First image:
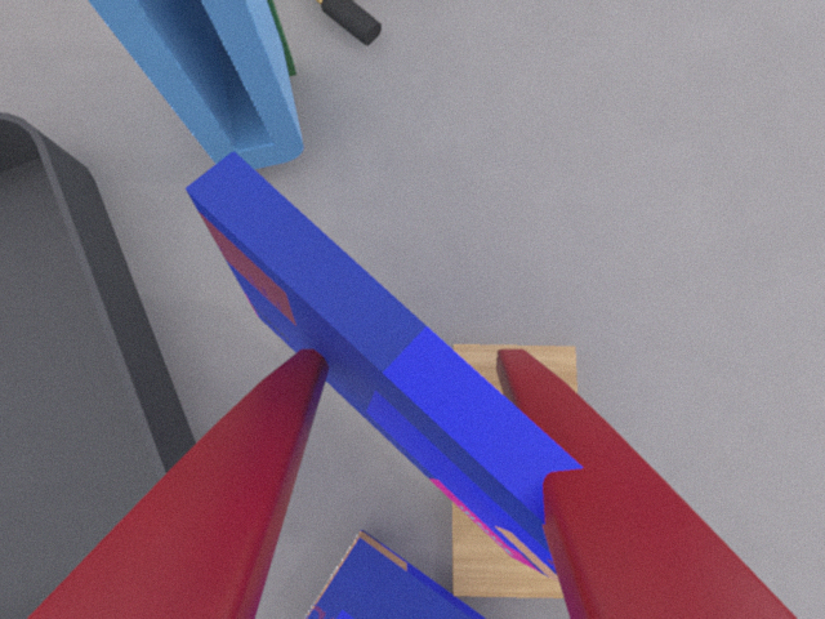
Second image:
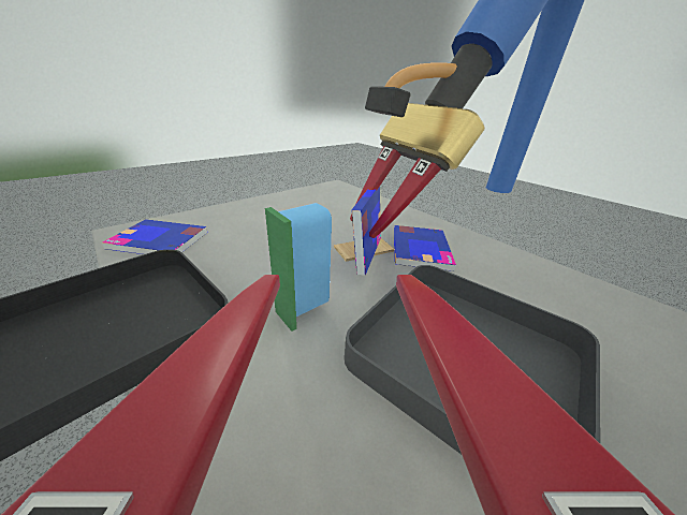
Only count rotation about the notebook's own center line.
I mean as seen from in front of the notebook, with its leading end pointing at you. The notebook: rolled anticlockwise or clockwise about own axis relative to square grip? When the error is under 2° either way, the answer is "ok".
Anticlockwise
